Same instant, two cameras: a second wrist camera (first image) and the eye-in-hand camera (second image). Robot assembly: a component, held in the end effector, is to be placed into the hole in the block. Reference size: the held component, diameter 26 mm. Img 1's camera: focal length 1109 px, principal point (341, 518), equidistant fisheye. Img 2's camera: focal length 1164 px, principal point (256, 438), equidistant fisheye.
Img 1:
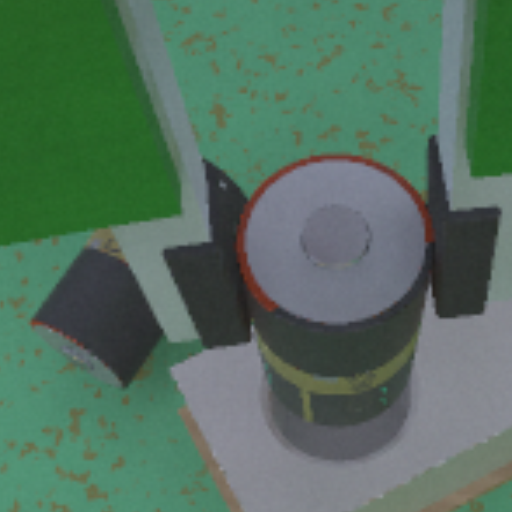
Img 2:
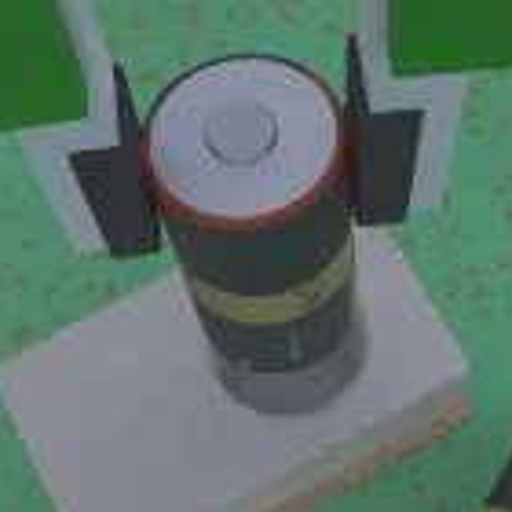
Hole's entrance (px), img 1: (339, 390)
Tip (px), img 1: (337, 354)
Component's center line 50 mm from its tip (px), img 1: (335, 239)
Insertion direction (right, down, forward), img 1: [0.05, 0.23, 0.97]
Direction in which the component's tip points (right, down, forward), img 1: [0.00, 0.16, 0.99]
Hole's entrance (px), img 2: (285, 340)
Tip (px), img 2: (277, 300)
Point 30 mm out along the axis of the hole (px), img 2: (279, 280)
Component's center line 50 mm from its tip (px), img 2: (242, 135)
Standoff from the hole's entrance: 19.5 mm
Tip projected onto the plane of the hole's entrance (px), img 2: (281, 337)
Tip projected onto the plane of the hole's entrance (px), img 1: (343, 393)
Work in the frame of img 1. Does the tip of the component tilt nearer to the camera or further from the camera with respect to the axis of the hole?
Further
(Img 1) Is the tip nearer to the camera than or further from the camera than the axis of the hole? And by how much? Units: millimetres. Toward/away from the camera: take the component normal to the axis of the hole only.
Nearer, 0.7 mm
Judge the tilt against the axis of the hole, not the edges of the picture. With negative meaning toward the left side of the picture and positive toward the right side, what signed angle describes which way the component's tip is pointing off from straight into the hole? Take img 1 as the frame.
-2°
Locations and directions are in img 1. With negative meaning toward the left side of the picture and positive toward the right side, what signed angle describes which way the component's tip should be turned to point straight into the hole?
+2°
